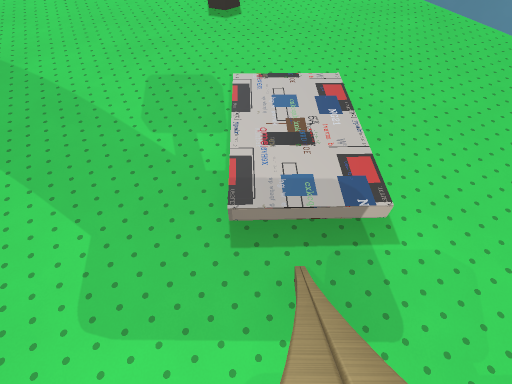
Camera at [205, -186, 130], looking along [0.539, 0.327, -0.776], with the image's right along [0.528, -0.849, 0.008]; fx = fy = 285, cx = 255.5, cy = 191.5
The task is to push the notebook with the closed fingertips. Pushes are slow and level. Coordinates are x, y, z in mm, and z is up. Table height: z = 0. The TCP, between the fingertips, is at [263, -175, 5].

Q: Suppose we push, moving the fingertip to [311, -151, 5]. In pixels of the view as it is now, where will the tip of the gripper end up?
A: [299, 184]

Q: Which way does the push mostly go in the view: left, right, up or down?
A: up

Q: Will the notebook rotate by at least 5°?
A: No.
